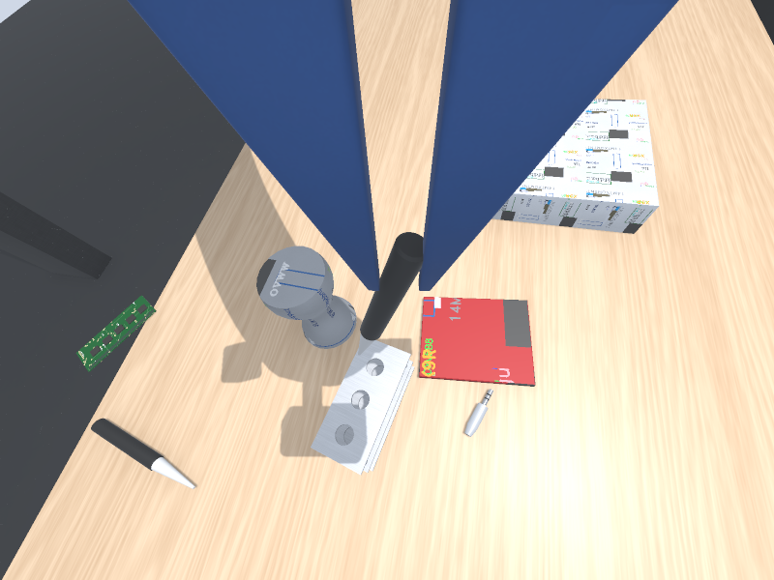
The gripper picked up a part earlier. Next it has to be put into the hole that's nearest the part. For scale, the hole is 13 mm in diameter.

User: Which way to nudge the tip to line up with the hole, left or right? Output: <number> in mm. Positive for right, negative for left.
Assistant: 3.3
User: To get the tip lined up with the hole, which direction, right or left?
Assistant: Right
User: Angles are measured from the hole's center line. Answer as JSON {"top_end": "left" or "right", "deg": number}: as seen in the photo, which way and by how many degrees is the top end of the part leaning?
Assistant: {"top_end": "right", "deg": 21}
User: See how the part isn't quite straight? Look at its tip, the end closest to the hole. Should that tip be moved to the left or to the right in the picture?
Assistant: Right
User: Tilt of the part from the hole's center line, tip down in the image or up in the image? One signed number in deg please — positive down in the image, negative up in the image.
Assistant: 2
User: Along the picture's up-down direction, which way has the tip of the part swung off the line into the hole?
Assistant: Downward
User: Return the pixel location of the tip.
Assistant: (359, 353)
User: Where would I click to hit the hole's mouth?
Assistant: (375, 367)
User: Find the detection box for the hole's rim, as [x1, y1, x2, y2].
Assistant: [366, 358, 383, 376]
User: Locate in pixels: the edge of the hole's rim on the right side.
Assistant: (383, 366)
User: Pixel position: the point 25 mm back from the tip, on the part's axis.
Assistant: (366, 340)
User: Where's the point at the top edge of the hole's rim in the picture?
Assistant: (375, 358)
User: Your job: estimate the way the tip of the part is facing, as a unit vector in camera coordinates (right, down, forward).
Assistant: [-0.22, 0.47, 0.86]
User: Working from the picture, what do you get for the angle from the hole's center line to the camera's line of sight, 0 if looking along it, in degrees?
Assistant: 17
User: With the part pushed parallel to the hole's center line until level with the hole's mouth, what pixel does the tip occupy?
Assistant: (370, 367)
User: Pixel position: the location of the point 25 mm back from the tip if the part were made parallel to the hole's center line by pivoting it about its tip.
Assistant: (349, 341)
